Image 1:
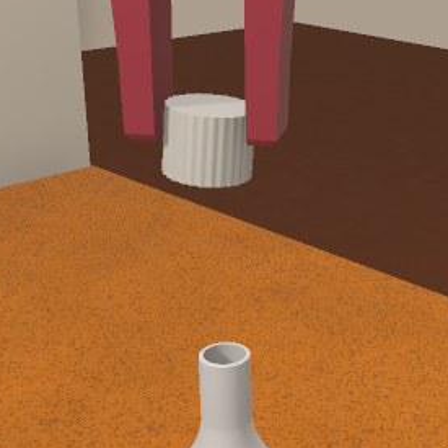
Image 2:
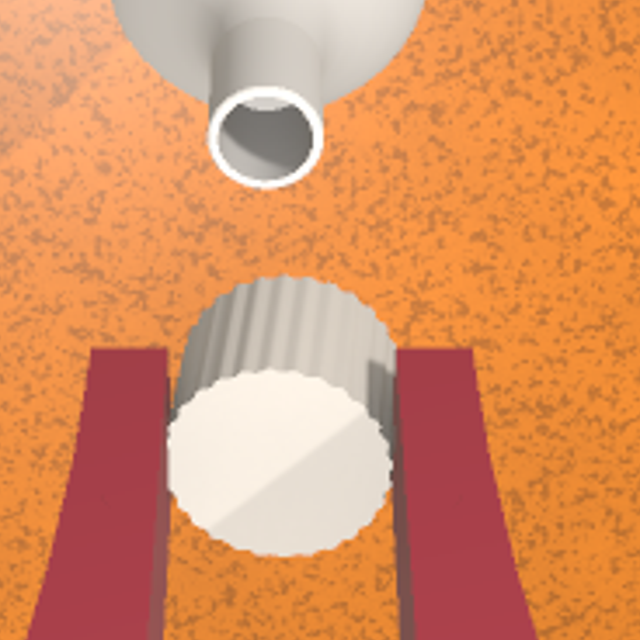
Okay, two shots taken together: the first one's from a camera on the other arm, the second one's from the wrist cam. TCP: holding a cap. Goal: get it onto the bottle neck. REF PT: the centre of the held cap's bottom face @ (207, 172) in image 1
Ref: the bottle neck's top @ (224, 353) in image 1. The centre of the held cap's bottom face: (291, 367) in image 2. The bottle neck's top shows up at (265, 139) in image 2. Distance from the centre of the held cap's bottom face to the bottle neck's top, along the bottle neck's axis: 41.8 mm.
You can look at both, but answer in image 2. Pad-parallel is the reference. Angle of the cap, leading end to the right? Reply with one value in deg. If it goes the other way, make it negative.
5

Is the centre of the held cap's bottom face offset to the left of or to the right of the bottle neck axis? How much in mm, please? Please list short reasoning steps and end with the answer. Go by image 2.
Leading end at (291, 367), bottle neck at (265, 139)
Gap along the axis ≈ 41.8 mm
Pushed straight on, it lands at (290, 136)
Its miss has a component of 24.4 px to the right
Scale that way ≈ 10.2 px/mm
Offset = 24.4 / 10.2 = 2.4 mm
=> right, 2.4 mm

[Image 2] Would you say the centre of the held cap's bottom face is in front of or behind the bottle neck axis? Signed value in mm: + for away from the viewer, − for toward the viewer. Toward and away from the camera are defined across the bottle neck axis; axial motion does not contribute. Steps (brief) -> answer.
Image 2: leading end at (291, 367), bottle neck at (265, 139)
Image 1: leading end at (207, 172), bottle neck at (224, 353)
Let g be the gap along the axis, d the offset away from image 2's camera, and s the offset to the right in image 2
s ≈ 2.4 mm
In image 2 it looks 19.1 mm out along the axis: 0.46 g + 0.89 d - 0.01 s = 19.1
In image 1 it looks 36.9 mm out along the axis: 0.88 g + 0.46 d + 0.11 s = 36.9
Solving: g = 41.7 mm, d = 0.0 mm
=> 0.0

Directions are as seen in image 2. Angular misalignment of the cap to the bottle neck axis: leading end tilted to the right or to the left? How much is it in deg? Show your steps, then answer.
Leading end at (291, 367)
10 mm back along its center line: (281, 435)
If it were straight, that would be at (292, 435)
The difference has a component of 10.4 px to the left
At about 12.52 px/mm, that's 10.4 / 12.52 = 0.8 mm
Its tail end leans asin(0.8 / 10) = 5° that way, so its leading end points to the right
=> right, 5°
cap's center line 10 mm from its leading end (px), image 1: (209, 125)
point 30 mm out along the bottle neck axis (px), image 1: (220, 226)
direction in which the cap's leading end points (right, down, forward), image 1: [-0.11, 0.92, 0.37]
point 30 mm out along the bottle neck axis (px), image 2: (263, 297)
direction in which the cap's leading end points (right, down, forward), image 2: [0.08, -0.51, 0.86]
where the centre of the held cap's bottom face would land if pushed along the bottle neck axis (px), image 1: (213, 354)

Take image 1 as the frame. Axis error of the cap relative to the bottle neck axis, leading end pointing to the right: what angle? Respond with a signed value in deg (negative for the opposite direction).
-5

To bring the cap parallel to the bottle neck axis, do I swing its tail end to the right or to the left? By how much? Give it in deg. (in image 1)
left, 5°
